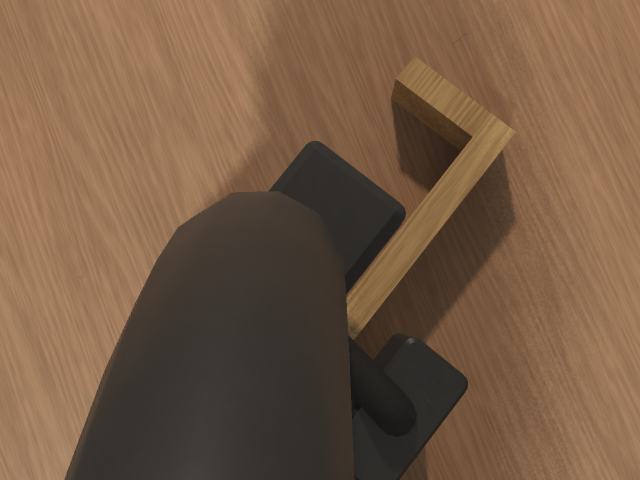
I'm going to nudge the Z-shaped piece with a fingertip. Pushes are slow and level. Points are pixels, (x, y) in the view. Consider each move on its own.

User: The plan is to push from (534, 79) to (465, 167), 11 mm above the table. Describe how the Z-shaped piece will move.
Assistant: It slides along with almost no turn.

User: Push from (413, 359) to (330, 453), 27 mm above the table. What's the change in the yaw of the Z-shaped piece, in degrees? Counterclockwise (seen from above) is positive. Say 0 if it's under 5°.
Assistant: -12

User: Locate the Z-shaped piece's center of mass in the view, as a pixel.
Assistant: (407, 245)
